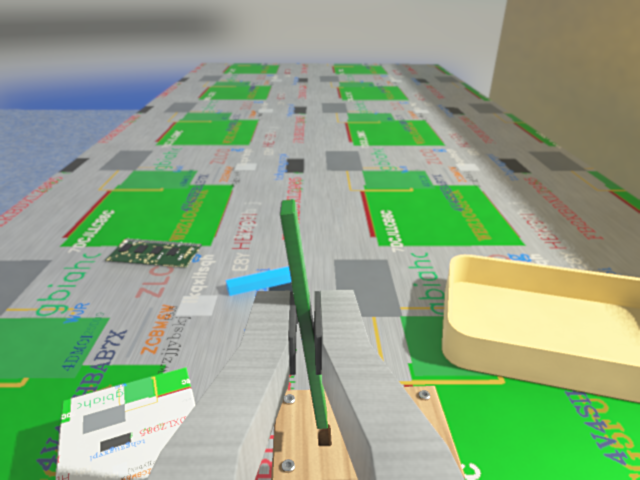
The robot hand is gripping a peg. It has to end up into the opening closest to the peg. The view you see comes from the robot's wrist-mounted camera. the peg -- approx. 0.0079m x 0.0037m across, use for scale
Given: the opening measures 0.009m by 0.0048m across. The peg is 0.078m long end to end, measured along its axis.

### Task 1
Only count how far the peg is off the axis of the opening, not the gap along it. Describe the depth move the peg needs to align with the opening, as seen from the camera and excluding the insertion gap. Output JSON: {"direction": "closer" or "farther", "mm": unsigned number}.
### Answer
{"direction": "farther", "mm": 4.0}
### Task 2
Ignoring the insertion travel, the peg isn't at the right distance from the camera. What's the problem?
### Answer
It's too close to the camera.
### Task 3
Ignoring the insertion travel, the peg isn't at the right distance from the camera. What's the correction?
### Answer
Move it farther from the camera.
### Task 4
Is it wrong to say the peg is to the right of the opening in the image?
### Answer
Yes
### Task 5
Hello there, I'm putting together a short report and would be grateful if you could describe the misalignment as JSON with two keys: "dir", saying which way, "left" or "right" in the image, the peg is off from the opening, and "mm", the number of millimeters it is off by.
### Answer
{"dir": "left", "mm": 0.9}
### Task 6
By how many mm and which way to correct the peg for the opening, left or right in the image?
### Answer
0.9 mm right
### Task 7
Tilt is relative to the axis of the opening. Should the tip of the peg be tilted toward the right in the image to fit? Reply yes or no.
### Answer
no
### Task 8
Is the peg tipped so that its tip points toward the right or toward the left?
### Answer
Its tip points toward the right.
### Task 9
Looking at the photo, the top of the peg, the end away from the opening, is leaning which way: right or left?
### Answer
left
